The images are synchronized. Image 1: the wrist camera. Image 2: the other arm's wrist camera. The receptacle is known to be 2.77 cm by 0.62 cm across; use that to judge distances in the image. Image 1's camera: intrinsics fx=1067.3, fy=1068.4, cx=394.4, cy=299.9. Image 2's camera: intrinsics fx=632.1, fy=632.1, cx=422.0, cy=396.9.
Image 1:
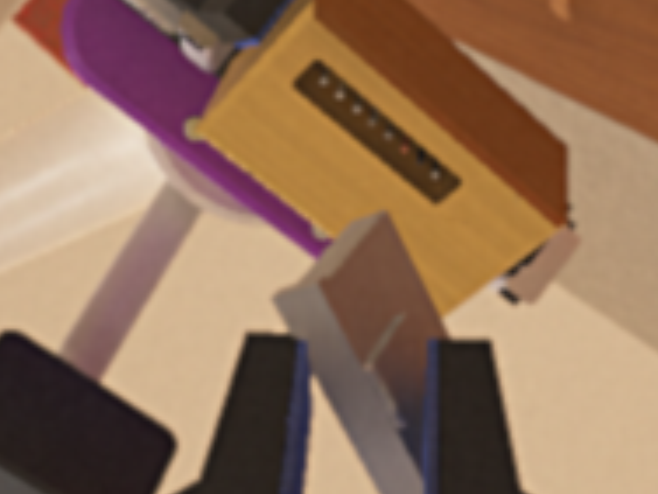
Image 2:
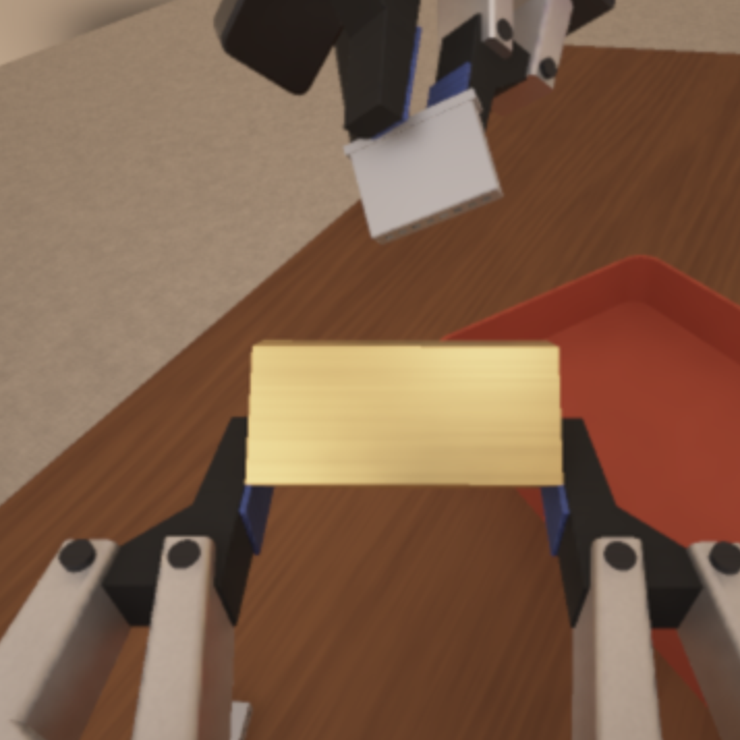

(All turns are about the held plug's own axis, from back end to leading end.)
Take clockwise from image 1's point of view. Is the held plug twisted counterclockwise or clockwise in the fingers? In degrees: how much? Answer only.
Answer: counterclockwise, 29 deg
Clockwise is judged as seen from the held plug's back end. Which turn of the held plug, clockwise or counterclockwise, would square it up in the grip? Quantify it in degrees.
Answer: clockwise, 29 deg
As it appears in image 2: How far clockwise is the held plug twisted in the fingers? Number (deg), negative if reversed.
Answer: 29
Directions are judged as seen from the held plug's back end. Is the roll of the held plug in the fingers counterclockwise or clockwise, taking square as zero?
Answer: counterclockwise
